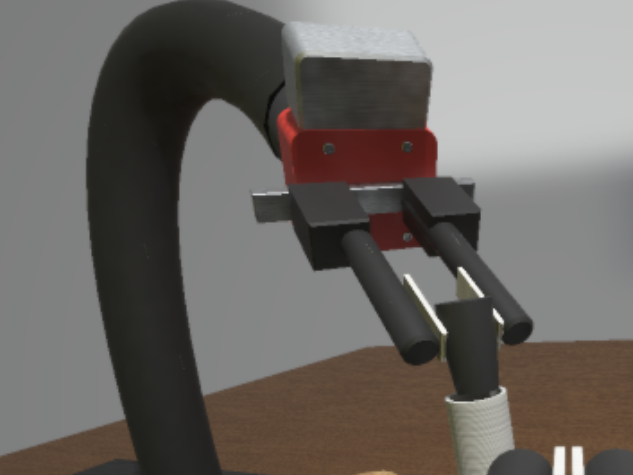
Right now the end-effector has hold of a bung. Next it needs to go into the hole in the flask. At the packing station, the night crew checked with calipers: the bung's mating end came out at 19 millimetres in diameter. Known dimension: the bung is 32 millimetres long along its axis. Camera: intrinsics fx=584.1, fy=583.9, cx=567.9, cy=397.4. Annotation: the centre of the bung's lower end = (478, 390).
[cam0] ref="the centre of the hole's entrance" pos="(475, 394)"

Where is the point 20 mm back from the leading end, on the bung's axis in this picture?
(468, 335)

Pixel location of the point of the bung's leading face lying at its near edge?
(478, 394)

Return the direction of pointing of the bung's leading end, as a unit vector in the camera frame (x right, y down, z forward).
[0.13, 0.97, 0.23]

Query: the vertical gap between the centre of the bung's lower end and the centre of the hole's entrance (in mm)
2

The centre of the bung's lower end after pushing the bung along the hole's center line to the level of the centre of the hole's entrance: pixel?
(478, 395)

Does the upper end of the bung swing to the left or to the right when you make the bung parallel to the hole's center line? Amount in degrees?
1° right

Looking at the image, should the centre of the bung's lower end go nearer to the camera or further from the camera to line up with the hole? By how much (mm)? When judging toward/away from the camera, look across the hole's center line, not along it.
Unclear from this view: somewhere between 8 mm nearer and 4 mm further. I'd look again from closer, or from another side.

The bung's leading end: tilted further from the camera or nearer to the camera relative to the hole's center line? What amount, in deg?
3° nearer

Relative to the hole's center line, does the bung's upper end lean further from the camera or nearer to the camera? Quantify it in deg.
3° further

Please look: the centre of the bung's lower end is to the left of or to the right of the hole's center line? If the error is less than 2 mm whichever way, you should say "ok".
ok
